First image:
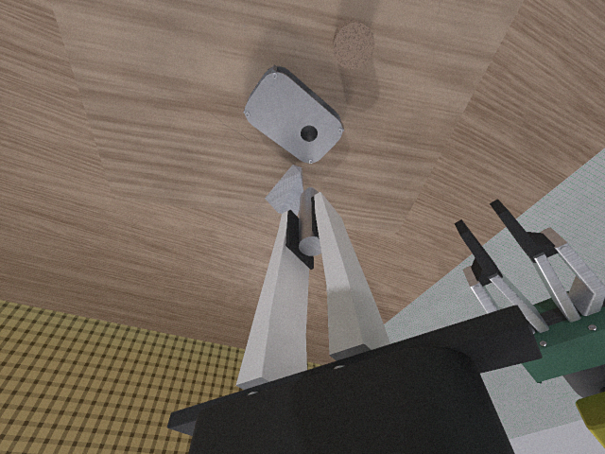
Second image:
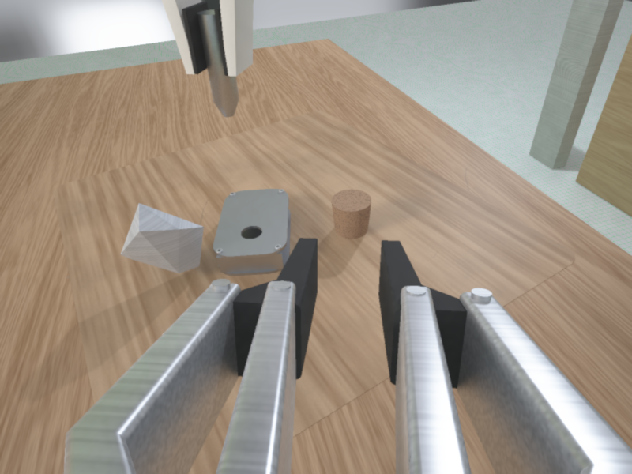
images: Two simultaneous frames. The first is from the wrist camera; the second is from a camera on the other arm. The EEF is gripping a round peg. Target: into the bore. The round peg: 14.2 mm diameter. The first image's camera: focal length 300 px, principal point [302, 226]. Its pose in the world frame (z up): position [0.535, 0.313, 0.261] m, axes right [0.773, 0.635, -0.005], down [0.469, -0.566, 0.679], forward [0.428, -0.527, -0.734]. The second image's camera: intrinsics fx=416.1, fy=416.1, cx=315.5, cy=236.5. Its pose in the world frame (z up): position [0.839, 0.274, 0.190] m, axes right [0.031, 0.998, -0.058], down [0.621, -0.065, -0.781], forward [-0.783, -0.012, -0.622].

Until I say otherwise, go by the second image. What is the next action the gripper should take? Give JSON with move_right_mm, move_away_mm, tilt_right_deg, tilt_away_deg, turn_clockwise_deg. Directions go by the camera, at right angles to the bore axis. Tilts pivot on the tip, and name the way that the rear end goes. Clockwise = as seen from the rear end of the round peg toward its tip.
{"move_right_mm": 0.0, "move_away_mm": 0.0, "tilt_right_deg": -2, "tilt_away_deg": -1, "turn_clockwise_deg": 0}
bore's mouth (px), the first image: [309, 133]
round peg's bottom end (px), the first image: [310, 191]
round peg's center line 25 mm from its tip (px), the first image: [311, 215]
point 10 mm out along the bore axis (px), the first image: [309, 139]
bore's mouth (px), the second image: [251, 232]
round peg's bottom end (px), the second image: [228, 115]
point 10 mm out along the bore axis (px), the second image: [249, 220]
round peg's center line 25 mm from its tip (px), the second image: [221, 68]
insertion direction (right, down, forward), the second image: [0.06, 0.78, 0.62]
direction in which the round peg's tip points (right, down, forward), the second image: [0.03, 0.80, 0.61]
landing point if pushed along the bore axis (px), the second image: [251, 232]
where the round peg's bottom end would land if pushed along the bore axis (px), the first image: [309, 133]
